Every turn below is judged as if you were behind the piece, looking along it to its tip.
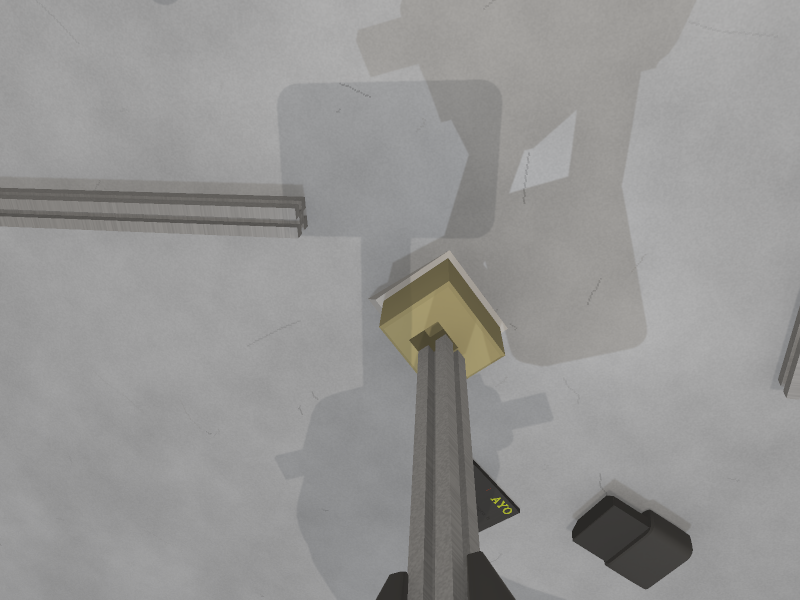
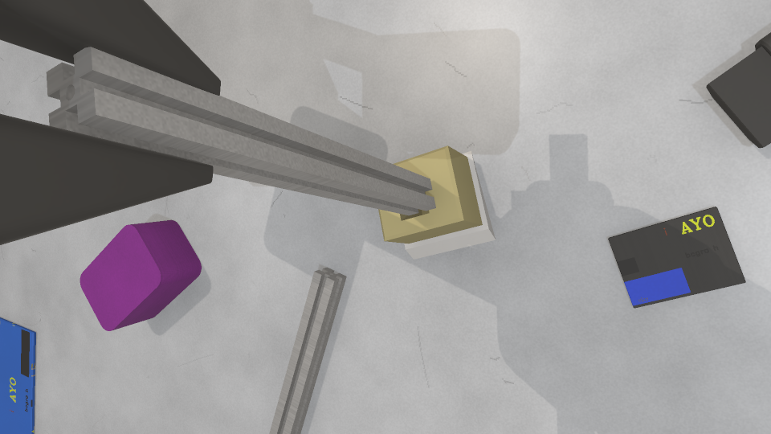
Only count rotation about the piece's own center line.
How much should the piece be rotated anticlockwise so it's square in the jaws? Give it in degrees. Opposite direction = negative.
-16
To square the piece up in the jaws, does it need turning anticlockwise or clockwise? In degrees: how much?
16° clockwise
